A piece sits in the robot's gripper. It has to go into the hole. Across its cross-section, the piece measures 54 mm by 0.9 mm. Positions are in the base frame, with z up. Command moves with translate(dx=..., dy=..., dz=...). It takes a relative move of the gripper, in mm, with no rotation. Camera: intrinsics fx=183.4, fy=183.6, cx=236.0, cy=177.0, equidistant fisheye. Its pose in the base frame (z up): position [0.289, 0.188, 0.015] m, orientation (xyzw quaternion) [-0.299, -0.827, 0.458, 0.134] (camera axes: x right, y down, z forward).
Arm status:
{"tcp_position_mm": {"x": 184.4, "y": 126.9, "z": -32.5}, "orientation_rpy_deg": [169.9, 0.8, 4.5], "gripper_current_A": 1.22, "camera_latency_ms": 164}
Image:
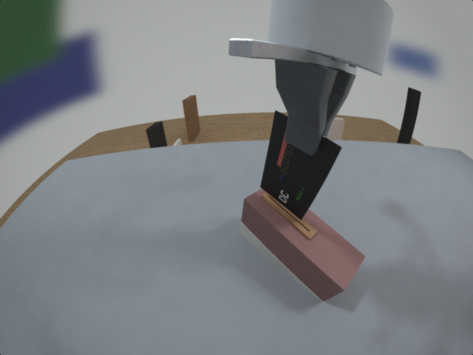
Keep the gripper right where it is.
translate(dx=0.0, dy=0.0, dz=0.0)
